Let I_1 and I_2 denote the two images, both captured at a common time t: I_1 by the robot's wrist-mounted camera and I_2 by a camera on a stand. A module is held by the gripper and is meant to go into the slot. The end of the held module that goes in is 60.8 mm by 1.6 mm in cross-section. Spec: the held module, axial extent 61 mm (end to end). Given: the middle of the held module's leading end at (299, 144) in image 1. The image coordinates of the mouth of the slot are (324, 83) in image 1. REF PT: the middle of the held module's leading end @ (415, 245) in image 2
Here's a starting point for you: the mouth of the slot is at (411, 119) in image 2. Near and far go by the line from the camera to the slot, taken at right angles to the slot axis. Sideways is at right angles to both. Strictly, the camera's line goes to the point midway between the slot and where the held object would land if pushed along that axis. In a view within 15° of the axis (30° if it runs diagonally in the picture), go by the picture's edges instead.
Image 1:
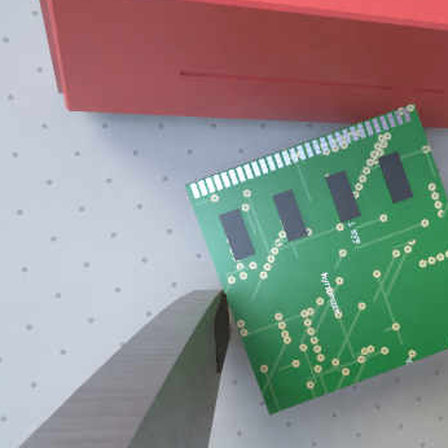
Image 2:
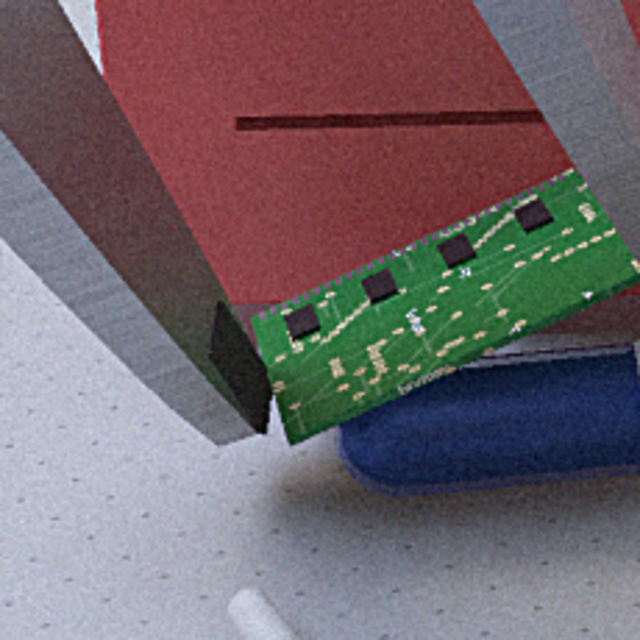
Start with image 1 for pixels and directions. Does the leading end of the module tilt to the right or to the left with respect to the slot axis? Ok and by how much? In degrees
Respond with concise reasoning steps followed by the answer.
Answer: Leading end at (299, 144)
50 mm back along its center line: (367, 330)
If it were straight, that would be at (309, 344)
The difference has a component of 59.1 px to the right
At about 3.98 px/mm, that's 59.1 / 3.98 = 14.8 mm
Its back end leans asin(14.8 / 50) = 17° that way, so its leading end points to the left
=> 17 deg left
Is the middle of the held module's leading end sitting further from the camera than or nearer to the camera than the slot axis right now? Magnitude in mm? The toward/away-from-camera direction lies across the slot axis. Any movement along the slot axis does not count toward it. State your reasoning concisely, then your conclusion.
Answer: Image 1: leading end at (299, 144), slot at (324, 83)
Image 2: leading end at (415, 245), slot at (411, 119)
Let g be the gap along the axis, d the offset away from image 1's camera, and s the offset to the right in image 1
s ≈ -6.3 mm
In image 1 it looks 14.3 mm out along the axis: 0.96 g + 0.29 d + 0.01 s = 14.3
In image 2 it looks 10.4 mm across the axis (right is positive): 0.77 d + 0.64 s = 10.4
Solving: g = 9.3 mm, d = 18.7 mm
=> 18.7 mm further
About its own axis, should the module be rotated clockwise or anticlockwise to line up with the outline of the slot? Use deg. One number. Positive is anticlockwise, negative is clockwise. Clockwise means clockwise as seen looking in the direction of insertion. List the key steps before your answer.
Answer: Across its leading end, its midline runs from (188, 183) to (409, 104)
Matched to the slot, that would run from (187, 177) to (396, 115)
So it's rolled about 19° anticlockwise
=> -19
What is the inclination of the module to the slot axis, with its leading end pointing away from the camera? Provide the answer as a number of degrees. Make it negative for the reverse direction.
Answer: -3
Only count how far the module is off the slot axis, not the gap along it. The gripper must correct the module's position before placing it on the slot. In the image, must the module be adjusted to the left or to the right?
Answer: To the right
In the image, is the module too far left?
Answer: Yes
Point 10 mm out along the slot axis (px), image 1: (326, 129)
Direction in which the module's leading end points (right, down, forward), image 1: [-0.34, -0.94, -0.03]
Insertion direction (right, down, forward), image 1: [-0.05, -1.00, 0.02]
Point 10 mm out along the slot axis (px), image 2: (401, 137)
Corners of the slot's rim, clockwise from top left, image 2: (235, 117), (587, 108), (587, 122), (236, 130)
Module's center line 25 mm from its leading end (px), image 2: (437, 287)
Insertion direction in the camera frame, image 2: [0.04, -0.29, 0.96]
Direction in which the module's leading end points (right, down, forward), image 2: [-0.25, -0.21, 0.94]
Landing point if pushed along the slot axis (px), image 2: (423, 227)
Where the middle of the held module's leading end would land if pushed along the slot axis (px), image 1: (298, 107)
